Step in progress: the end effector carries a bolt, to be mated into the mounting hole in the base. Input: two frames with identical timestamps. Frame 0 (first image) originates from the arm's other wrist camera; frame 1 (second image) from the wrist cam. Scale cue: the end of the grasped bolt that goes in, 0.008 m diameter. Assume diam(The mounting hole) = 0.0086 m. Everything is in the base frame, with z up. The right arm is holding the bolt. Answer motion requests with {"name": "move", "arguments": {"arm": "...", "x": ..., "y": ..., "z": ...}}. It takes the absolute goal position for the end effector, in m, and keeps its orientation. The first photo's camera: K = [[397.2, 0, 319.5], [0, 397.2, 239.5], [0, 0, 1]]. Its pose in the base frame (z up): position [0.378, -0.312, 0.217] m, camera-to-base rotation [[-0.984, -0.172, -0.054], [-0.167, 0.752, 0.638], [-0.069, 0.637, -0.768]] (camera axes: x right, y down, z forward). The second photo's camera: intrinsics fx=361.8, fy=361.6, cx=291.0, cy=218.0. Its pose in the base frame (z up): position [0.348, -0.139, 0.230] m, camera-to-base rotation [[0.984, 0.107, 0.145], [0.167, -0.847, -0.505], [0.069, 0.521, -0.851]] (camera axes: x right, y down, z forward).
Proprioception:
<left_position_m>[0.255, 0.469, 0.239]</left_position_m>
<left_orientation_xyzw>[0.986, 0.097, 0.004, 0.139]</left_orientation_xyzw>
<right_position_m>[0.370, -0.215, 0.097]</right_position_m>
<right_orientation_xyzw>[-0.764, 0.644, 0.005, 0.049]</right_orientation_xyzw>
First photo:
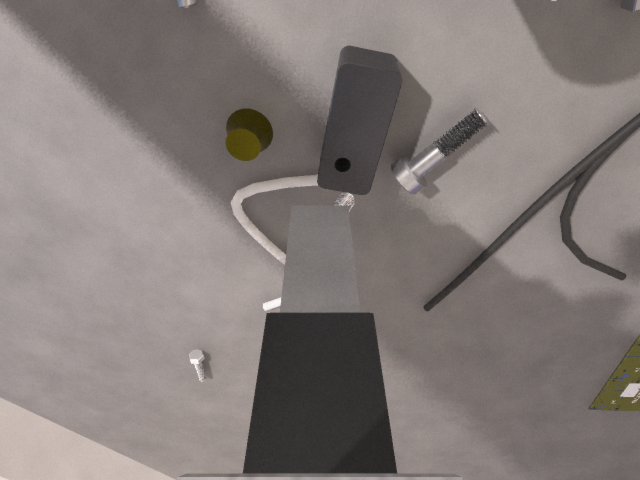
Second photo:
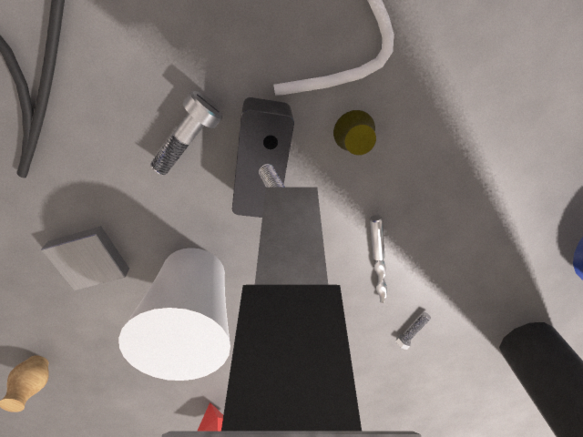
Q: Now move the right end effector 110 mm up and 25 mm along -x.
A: {"name": "move", "arguments": {"arm": "right", "x": 0.345, "y": -0.215, "z": 0.207}}
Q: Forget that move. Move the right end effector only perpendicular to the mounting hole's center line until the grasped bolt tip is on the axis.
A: {"name": "move", "arguments": {"arm": "right", "x": 0.372, "y": -0.213, "z": 0.097}}
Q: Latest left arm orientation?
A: [0.986, 0.097, 0.004, 0.139]
